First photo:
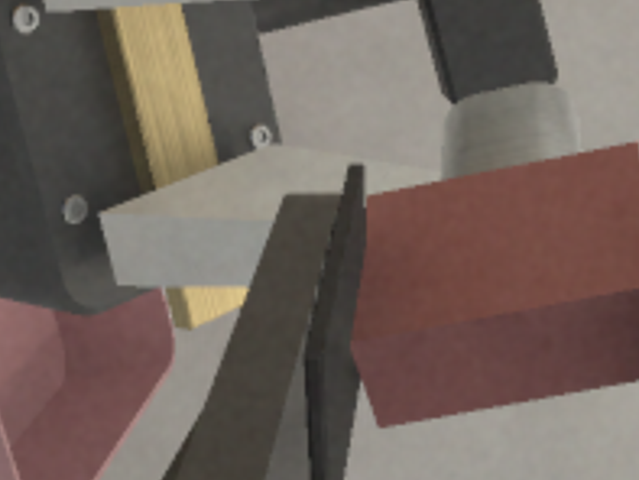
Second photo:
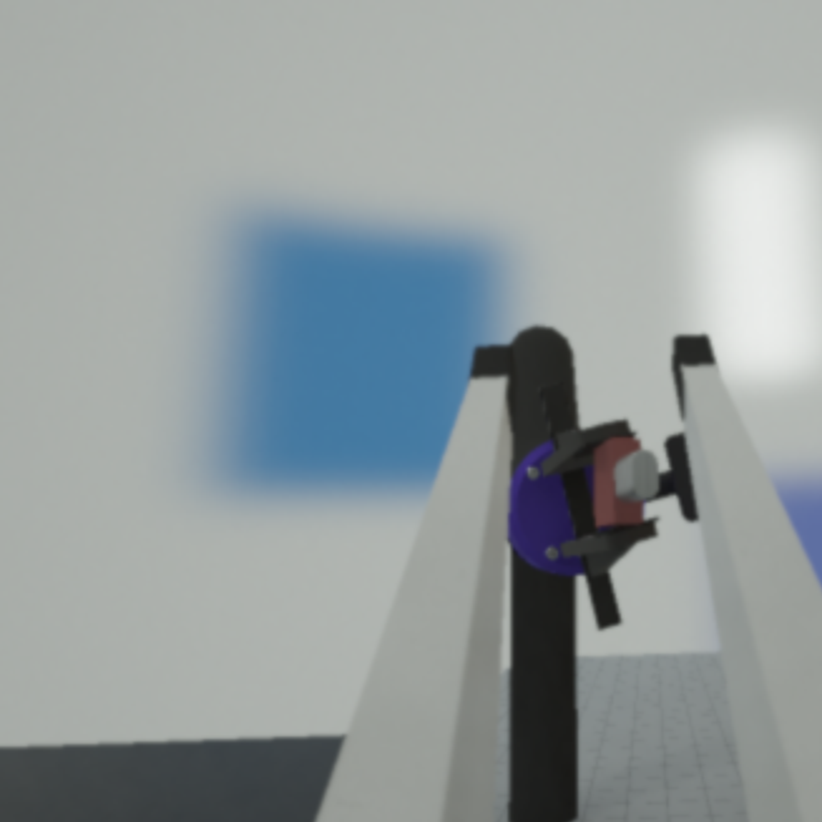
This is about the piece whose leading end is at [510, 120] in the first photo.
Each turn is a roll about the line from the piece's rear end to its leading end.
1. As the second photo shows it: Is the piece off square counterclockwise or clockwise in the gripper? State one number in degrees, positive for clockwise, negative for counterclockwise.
13
